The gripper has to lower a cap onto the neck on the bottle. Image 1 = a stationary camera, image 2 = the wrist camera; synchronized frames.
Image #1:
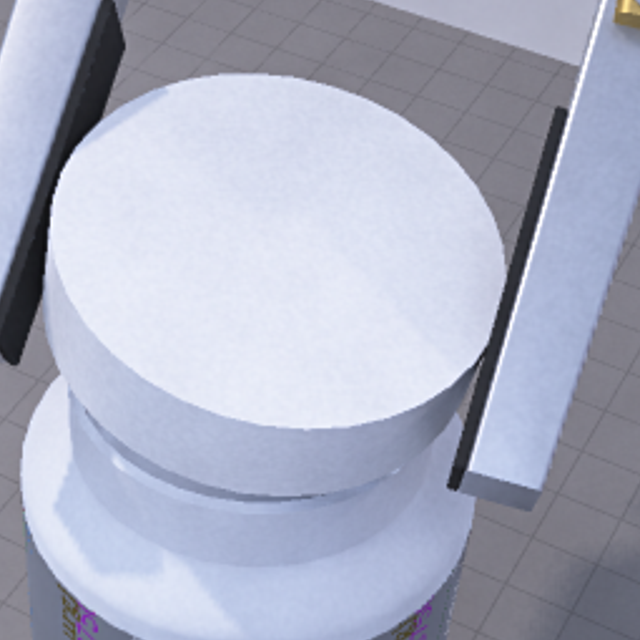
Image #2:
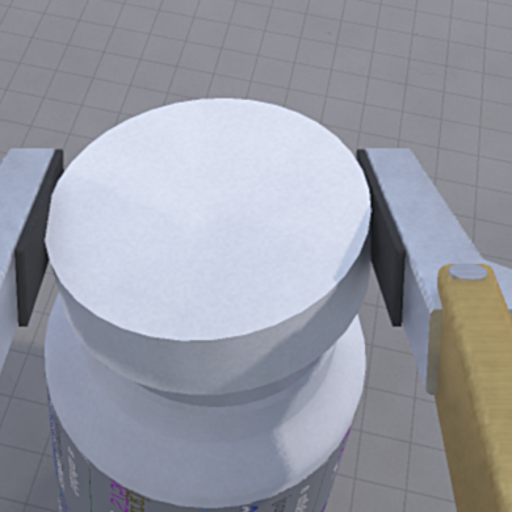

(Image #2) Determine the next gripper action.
Swing the cap's upper end 9° to the right and 5° toward the viewer, pivoting on its bottom. Then slide it straight on.

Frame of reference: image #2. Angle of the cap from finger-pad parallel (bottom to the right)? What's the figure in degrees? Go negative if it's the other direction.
6
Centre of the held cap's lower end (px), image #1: (259, 313)
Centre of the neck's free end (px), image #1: (254, 366)
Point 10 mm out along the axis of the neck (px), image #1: (258, 303)
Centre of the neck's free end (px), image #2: (211, 288)
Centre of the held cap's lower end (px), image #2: (214, 261)
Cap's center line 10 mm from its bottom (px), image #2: (208, 218)
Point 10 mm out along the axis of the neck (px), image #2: (215, 253)
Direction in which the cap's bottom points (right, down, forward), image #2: [0.10, 0.77, 0.63]
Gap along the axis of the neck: 8.3 mm
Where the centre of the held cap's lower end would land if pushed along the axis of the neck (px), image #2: (211, 290)
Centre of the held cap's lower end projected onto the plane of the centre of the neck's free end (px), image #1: (256, 365)
